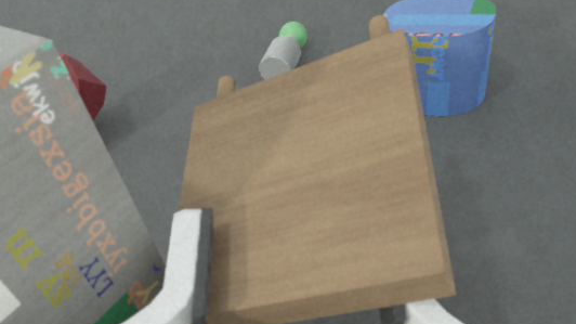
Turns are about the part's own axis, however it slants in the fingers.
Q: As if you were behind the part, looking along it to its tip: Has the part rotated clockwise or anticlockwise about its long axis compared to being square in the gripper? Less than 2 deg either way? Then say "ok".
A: Anticlockwise
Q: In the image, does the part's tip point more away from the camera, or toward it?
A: Away
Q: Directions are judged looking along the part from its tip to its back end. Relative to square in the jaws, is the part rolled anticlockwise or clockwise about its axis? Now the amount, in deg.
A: Clockwise, 29.9 deg
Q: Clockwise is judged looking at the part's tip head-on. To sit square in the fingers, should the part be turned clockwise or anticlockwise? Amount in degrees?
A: Anticlockwise, 29.9 deg
